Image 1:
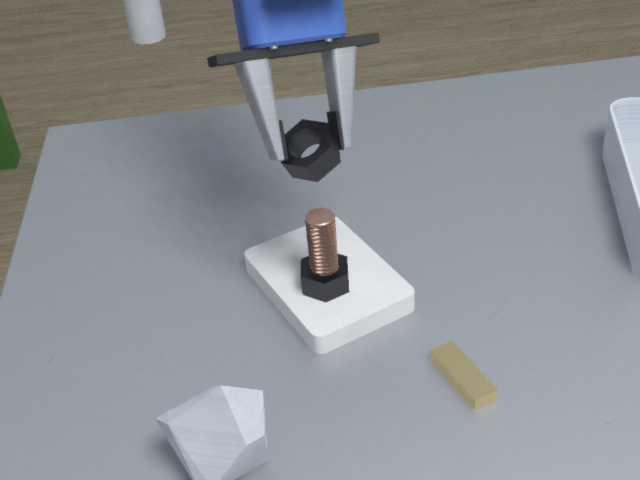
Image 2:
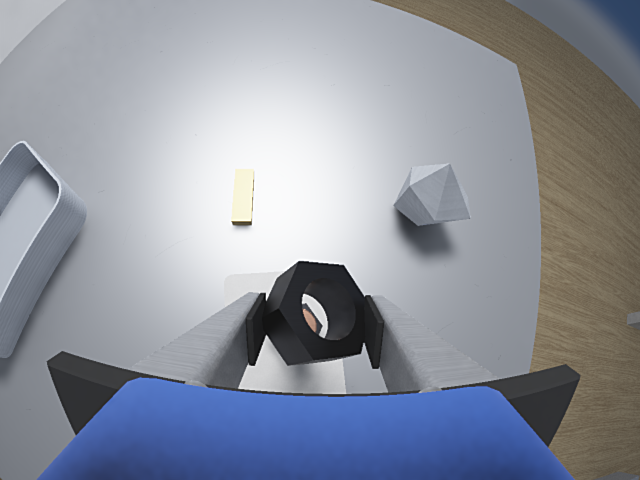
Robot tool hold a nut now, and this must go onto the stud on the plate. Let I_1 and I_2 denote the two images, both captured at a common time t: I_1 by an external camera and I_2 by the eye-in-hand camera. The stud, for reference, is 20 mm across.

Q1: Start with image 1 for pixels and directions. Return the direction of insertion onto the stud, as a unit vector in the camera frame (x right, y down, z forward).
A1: [0.07, 0.79, 0.61]

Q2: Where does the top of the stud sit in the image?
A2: (319, 215)

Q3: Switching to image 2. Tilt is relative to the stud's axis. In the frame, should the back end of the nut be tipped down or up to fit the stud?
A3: down

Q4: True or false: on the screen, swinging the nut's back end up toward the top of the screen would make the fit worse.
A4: True

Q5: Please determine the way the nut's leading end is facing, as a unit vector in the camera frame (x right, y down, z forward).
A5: [-0.54, 0.44, 0.72]

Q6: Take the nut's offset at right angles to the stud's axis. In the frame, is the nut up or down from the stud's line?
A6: It's up from the line in the frame.

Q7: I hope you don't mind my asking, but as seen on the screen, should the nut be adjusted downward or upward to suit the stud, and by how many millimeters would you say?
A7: Downward, 1 mm

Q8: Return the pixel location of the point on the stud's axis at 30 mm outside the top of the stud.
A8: (301, 324)

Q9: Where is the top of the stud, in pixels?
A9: (298, 326)

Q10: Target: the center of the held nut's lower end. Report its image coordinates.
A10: (303, 320)

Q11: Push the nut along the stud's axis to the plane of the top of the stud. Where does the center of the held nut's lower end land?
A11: (297, 324)

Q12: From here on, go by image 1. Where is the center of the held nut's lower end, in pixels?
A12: (315, 158)

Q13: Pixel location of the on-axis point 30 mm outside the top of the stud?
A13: (316, 177)

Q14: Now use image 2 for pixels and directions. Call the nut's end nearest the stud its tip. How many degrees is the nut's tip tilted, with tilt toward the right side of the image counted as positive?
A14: -26°

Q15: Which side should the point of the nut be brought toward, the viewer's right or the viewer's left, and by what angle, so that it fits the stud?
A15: The viewer's right, 26°

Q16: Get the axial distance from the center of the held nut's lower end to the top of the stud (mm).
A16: 44 mm

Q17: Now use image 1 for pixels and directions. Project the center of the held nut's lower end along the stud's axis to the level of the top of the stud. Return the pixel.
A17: (320, 216)

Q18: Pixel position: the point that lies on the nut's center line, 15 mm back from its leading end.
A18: (305, 144)

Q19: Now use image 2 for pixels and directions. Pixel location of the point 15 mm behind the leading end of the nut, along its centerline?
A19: (326, 309)

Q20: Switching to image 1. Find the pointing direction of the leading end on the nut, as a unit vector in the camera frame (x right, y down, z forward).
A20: [0.38, 0.46, 0.80]

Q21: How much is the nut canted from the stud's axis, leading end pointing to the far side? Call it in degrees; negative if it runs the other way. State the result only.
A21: 21

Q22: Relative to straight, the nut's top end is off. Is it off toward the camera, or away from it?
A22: toward

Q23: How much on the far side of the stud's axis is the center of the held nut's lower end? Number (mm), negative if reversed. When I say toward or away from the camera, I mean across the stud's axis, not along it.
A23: -1
